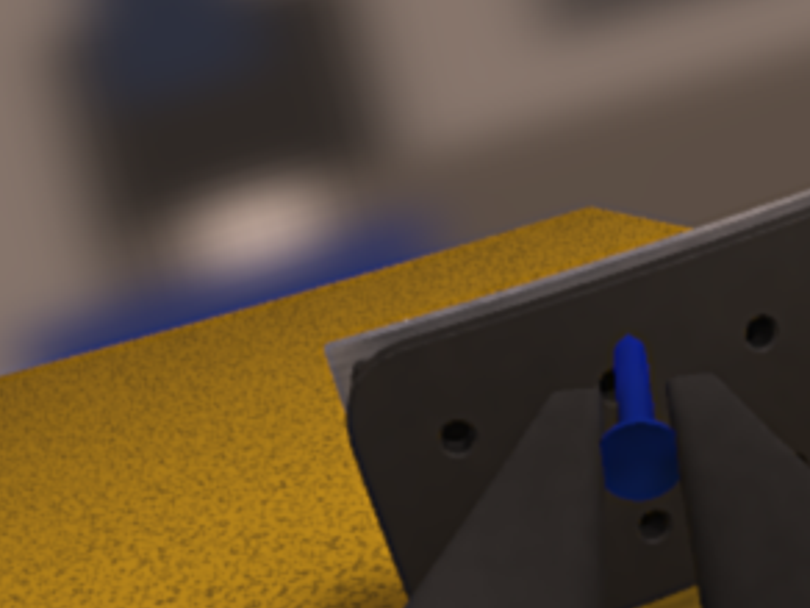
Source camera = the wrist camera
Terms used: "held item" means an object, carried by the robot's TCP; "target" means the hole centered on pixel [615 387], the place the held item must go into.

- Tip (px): (628, 336)
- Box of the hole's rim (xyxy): [599, 371, 631, 403]
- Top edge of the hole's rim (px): (615, 371)
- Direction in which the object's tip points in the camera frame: [0.07, -0.14, 0.99]
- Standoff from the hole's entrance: 10.0 mm
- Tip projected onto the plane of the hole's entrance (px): (612, 326)
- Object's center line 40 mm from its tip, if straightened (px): (717, 397)
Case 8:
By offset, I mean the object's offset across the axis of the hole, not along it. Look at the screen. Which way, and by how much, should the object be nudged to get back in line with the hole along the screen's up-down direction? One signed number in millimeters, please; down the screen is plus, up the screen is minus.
+11.3 mm
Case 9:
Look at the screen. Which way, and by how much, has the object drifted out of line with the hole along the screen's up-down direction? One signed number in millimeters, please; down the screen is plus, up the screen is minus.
-11.3 mm
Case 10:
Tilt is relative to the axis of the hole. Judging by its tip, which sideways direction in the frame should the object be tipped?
Left
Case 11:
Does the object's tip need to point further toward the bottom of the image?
Yes
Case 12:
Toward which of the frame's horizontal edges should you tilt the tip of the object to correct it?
Toward the bottom edge
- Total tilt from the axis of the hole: 16°
